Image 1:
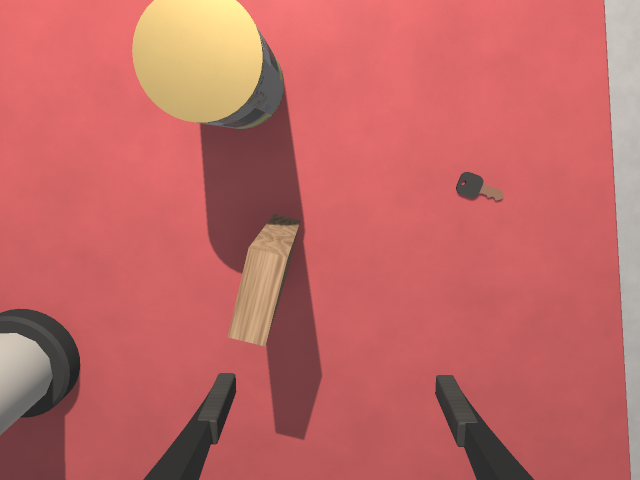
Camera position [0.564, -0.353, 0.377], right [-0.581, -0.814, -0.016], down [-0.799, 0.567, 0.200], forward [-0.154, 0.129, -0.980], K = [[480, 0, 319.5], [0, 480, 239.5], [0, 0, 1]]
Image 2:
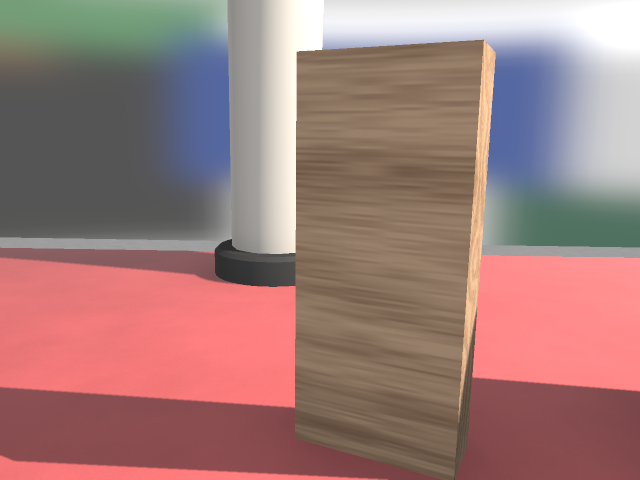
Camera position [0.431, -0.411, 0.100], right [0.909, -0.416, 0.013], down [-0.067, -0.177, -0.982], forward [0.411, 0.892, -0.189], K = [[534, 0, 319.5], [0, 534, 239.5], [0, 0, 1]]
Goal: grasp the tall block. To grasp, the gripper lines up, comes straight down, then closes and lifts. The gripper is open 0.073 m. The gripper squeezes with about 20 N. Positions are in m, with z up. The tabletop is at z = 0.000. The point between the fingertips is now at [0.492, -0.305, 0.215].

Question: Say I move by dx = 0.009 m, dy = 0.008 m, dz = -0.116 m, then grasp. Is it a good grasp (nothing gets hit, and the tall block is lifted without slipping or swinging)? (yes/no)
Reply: no

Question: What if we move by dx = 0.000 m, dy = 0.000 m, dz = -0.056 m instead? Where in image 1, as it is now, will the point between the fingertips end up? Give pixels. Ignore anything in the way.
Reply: [333, 326]

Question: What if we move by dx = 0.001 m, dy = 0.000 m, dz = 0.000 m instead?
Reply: [334, 382]

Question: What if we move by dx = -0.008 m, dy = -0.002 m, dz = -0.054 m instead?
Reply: [347, 338]

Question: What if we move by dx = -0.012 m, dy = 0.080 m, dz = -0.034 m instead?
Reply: [208, 459]

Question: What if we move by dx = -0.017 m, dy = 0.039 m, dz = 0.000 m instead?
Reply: [277, 471]

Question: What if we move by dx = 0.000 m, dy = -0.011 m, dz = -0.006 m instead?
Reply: [358, 360]

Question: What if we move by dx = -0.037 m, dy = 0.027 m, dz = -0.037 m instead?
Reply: [333, 435]
